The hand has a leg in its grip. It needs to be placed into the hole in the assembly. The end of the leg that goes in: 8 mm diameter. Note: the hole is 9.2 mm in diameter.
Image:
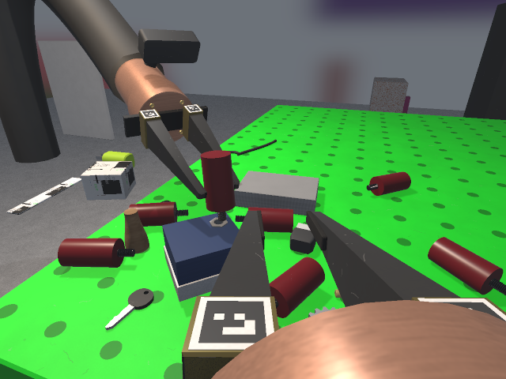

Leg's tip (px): [222, 219]
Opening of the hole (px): [218, 221]
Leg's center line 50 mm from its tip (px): [217, 169]
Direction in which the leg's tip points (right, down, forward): [0.05, 0.93, 0.37]
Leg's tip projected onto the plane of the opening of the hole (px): [222, 221]
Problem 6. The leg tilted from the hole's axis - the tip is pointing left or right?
Right
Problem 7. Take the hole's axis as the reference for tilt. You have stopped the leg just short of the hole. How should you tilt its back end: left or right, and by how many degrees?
Right, 3°
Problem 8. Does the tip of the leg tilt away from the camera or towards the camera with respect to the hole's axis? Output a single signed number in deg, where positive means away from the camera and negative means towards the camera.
-5
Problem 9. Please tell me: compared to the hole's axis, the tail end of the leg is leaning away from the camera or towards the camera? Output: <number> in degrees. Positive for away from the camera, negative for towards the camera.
+5
